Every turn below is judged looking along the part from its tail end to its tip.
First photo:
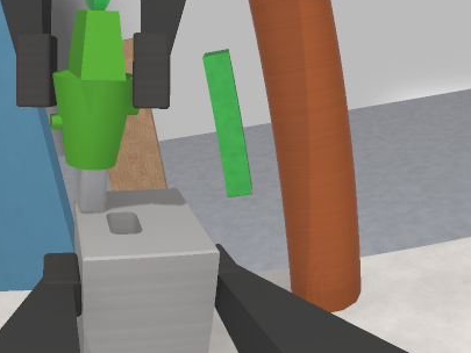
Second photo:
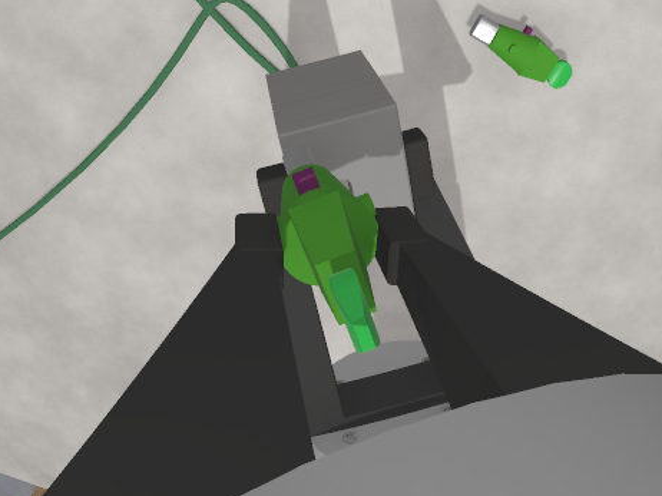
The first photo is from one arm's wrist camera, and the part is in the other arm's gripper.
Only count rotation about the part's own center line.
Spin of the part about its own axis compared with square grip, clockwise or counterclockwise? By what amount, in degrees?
counterclockwise, 20 deg
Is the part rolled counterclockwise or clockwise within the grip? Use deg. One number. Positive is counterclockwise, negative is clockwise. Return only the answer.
+20
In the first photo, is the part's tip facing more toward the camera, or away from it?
away
